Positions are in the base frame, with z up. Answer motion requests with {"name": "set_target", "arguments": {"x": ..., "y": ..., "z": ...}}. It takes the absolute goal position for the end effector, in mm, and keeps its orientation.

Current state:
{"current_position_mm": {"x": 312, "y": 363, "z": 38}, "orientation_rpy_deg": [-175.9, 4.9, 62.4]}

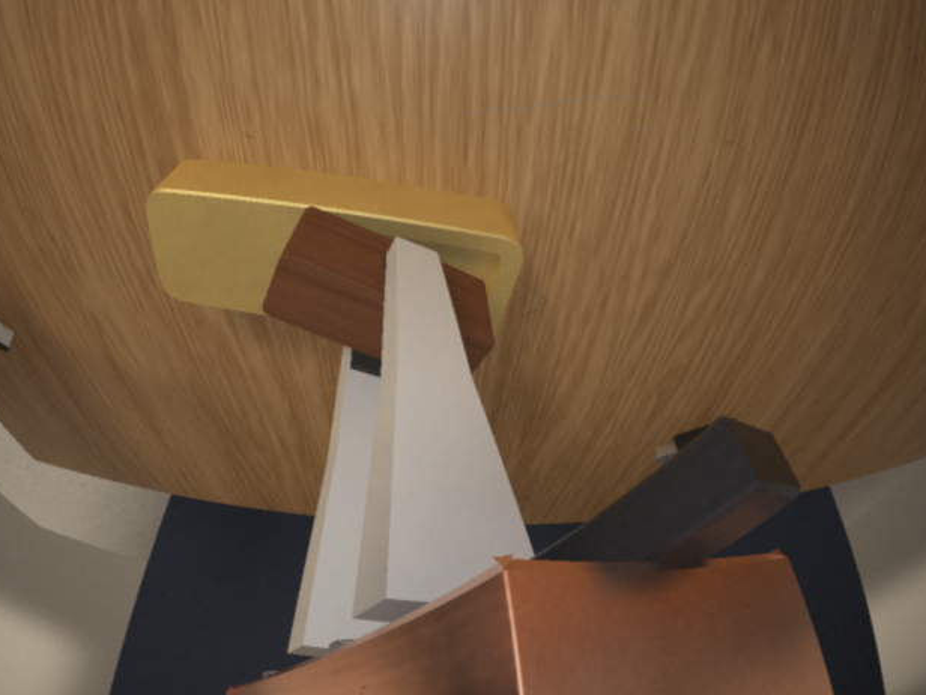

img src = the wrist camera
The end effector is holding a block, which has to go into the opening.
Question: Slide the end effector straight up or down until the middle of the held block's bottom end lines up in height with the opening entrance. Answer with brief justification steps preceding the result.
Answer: Now at {"x": 312, "y": 363, "z": 38}
Move by {"x": 0, "y": 0, "z": -7}
x: 312 + 0 = 312
y: 363 + 0 = 363
z: 38 - 7 = 31
Final answer: {"name": "set_target", "arguments": {"x": 312, "y": 363, "z": 31}}
